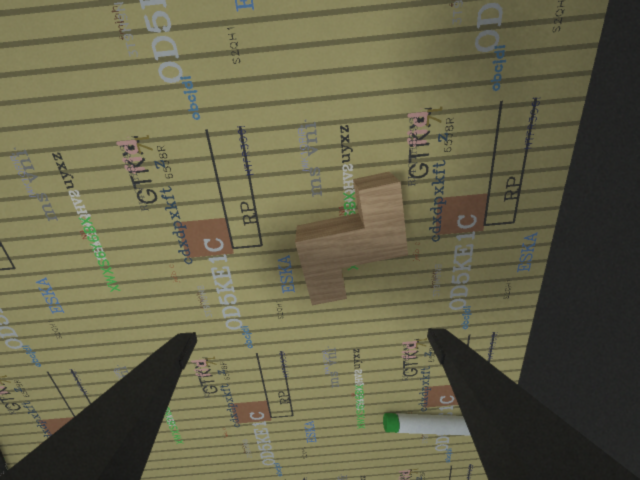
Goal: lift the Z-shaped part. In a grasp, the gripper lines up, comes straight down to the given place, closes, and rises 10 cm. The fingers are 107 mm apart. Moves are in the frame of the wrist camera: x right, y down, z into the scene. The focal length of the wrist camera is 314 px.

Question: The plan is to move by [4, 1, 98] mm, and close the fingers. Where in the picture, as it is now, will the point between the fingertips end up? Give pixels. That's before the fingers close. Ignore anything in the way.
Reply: [321, 297]

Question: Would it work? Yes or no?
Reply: No

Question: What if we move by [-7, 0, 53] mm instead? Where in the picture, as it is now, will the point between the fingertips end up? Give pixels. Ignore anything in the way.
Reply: [304, 309]

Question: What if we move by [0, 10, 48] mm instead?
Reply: [314, 327]

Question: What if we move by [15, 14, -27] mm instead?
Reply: [350, 392]

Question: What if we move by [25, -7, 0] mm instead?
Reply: [367, 319]

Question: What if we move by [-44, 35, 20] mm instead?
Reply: [230, 388]

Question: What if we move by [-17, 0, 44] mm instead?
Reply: [287, 312]

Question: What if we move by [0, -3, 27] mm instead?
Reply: [314, 314]

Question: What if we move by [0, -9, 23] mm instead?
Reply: [314, 304]
